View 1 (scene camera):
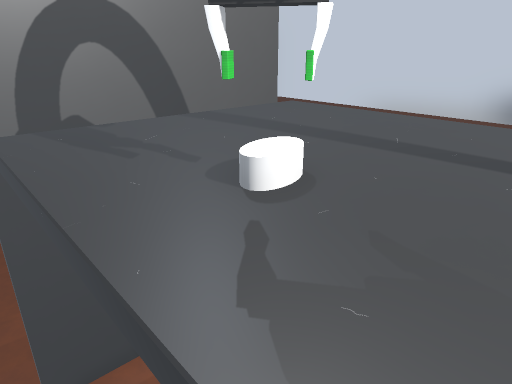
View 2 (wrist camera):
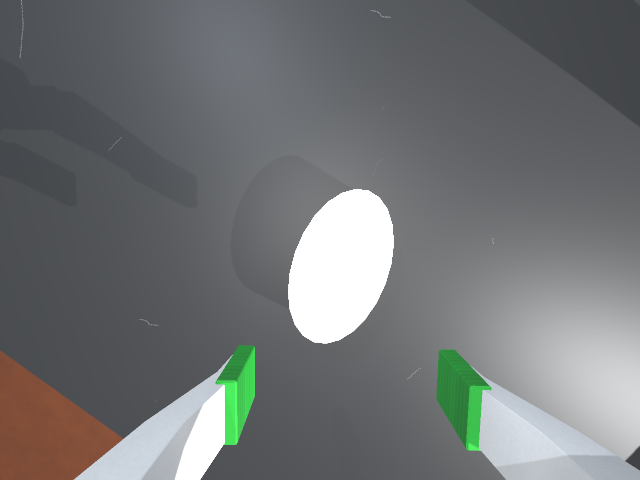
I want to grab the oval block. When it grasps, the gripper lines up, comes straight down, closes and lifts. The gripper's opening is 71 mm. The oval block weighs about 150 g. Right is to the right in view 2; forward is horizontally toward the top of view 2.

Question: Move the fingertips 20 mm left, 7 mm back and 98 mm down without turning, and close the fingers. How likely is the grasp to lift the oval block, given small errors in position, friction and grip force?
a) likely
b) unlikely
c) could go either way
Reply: b

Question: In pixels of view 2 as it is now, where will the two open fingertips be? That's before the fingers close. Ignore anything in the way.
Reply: (258, 309) and (357, 311)

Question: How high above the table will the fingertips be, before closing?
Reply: 8 mm

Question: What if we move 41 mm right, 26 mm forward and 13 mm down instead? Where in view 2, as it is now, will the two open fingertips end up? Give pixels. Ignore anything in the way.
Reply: (356, 296) and (524, 299)

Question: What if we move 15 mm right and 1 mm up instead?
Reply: (292, 372) and (475, 376)
